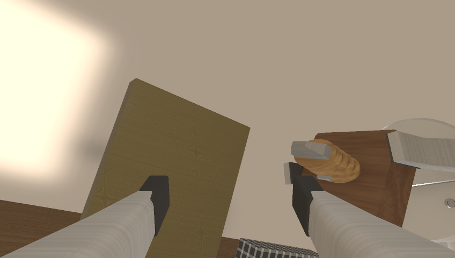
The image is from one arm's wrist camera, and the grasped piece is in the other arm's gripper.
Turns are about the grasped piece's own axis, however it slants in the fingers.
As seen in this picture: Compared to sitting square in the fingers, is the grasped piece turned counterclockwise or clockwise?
Clockwise

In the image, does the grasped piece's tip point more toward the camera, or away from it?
Toward
